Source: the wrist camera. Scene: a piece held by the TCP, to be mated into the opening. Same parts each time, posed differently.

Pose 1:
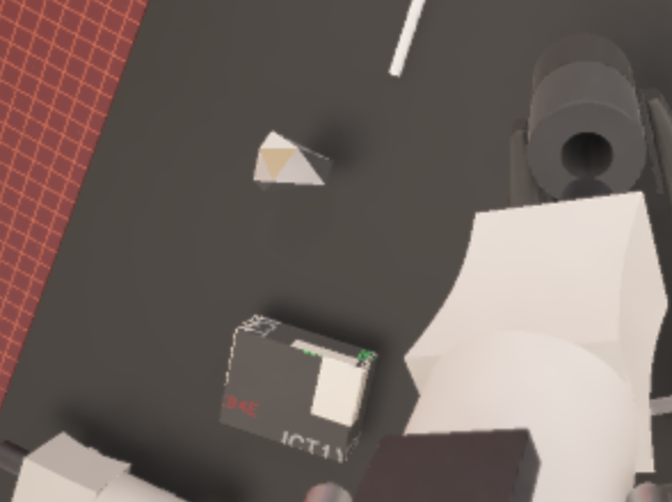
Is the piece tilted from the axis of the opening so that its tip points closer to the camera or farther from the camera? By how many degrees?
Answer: 1.2° farther
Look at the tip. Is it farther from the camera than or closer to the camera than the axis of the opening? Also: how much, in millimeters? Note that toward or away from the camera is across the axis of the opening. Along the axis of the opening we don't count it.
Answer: 2 mm farther

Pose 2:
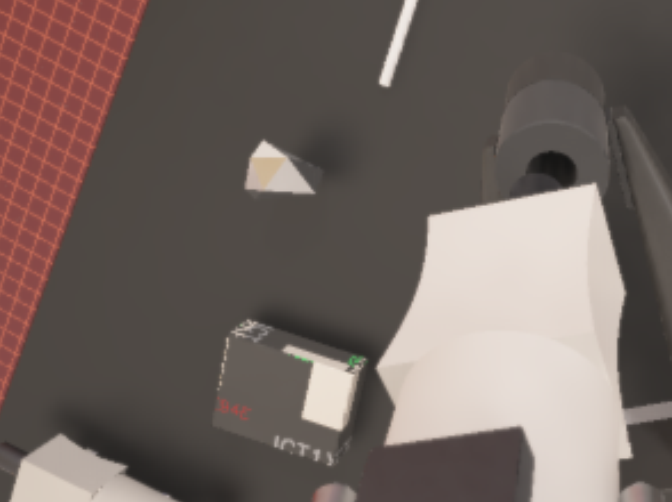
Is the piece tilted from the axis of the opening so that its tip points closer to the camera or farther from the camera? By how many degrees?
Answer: 0.0°
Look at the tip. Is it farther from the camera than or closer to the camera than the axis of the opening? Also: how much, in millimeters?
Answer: 3 mm closer

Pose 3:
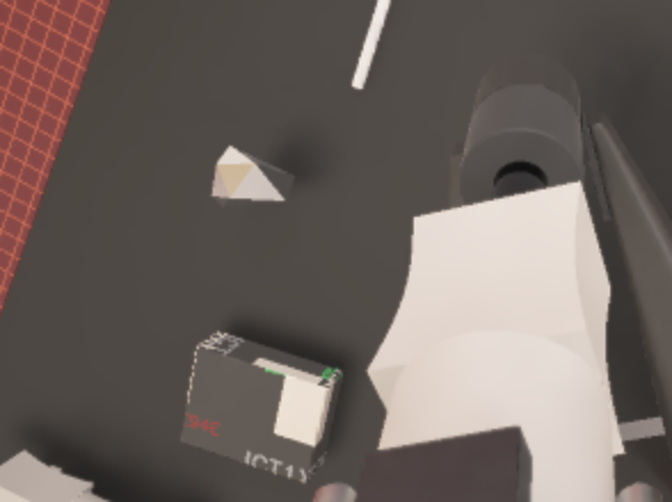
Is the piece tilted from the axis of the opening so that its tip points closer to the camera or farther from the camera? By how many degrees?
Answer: 0.0°
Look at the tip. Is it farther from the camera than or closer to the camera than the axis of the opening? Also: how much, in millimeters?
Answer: 0 mm

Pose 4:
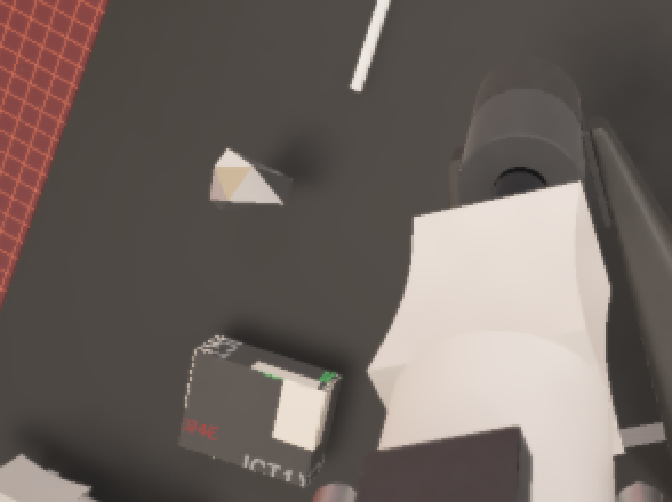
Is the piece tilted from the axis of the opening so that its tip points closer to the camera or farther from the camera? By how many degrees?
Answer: 0.0°
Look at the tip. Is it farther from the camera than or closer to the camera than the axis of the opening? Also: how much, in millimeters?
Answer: 0 mm

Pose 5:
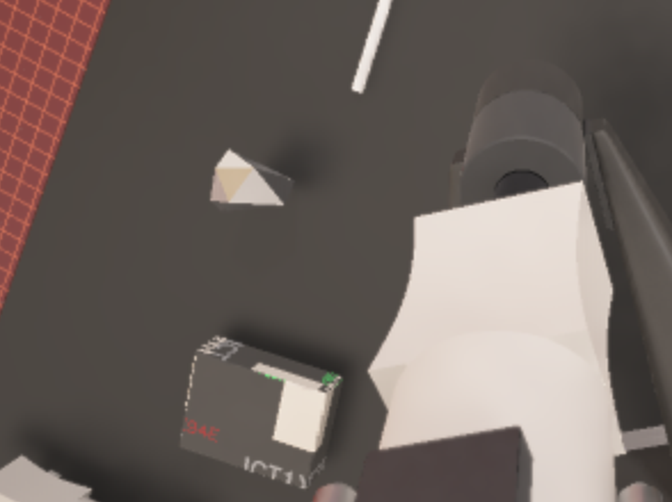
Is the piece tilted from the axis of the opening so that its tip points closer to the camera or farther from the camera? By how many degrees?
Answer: 0.0°
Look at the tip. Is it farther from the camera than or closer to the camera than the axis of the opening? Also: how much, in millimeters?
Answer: 0 mm

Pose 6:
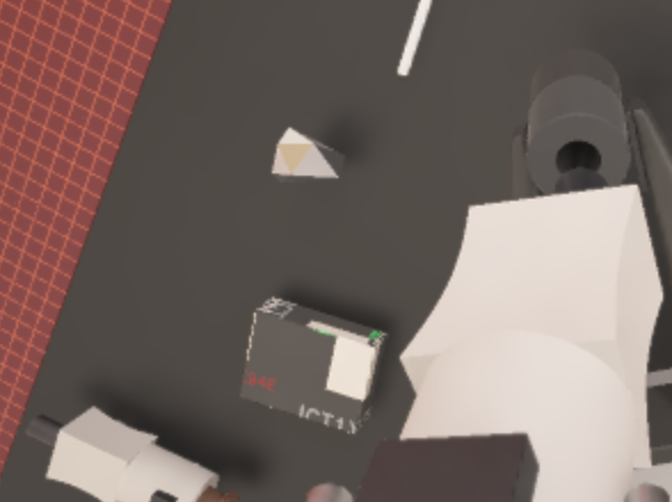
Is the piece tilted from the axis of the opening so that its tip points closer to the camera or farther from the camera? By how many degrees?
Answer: 0.7° farther
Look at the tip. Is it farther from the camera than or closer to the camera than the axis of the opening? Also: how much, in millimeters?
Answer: 11 mm closer

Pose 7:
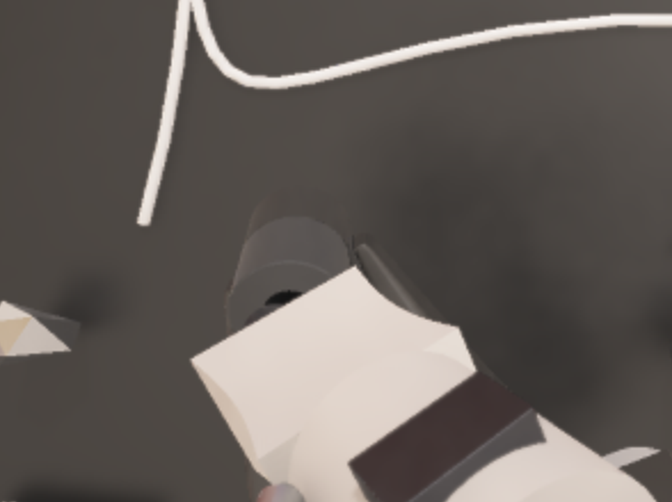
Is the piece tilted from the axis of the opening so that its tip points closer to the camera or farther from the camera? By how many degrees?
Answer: 17.7° farther
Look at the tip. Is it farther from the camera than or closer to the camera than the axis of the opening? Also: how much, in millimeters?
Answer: 7 mm closer

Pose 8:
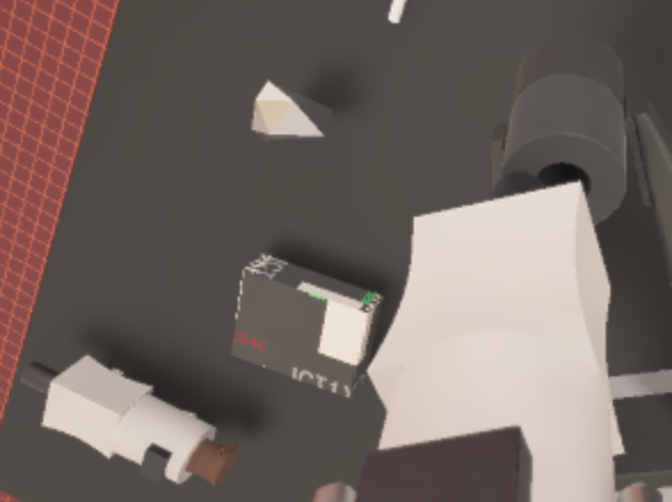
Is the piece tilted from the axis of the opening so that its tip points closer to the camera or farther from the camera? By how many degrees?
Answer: 8.9° farther
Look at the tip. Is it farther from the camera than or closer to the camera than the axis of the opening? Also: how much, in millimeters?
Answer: 1 mm farther
